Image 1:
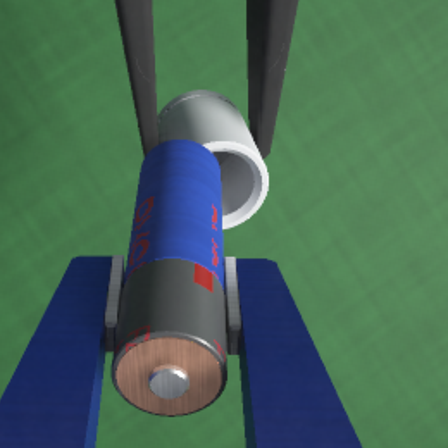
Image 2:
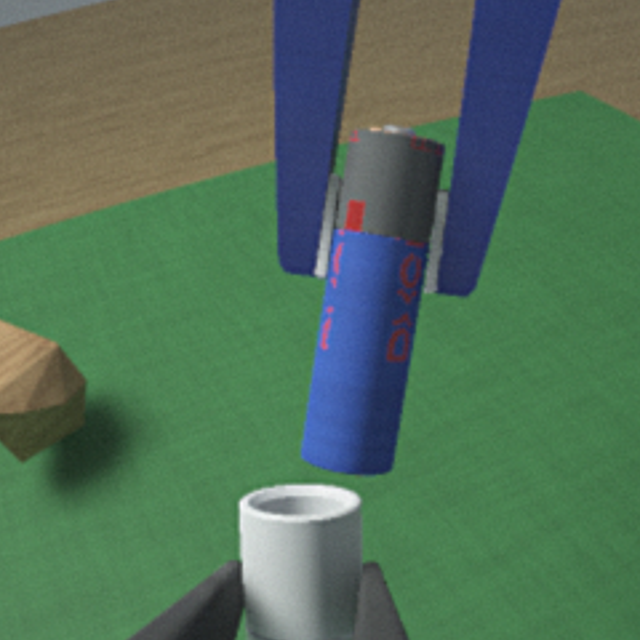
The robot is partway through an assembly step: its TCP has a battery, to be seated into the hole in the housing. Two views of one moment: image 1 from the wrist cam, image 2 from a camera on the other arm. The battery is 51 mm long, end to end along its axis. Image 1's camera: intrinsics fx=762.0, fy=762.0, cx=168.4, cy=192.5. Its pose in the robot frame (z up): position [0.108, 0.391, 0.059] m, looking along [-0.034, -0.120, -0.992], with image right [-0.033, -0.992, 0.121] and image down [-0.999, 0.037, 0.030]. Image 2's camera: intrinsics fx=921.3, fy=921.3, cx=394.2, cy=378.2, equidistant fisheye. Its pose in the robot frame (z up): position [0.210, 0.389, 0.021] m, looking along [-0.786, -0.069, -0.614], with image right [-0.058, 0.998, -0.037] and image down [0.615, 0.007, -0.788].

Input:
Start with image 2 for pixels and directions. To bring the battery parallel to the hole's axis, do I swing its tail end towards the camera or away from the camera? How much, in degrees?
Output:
away, 1°
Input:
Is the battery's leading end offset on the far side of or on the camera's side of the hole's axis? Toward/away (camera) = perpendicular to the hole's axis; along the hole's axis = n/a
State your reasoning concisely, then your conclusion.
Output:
Image 2: tip at [346, 463], hole at [300, 500]
Image 1: tip at [180, 173], hole at [218, 188]
Let g be the gap along the axis, d the offset away from image 2's camera, and s the offset to the right in image 2
s ≈ 7.5 mm
In image 2 it looks 5.5 mm out along the axis: 0.96 g + 0.28 d - 0.01 s = 5.5
In image 1 it looks -4.6 mm out along the axis: 0.54 g + 0.83 d - 0.16 s = -4.6
Solving: g = 8.6 mm, d = -9.7 mm
Answer: camera's side
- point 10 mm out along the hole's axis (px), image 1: [227, 216]
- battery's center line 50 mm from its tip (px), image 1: [168, 377]
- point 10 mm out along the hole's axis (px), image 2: [299, 441]
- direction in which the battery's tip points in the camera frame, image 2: [-0.16, 0.98, 0.15]
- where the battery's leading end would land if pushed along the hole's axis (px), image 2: [347, 516]
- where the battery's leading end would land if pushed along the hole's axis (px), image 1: [174, 151]
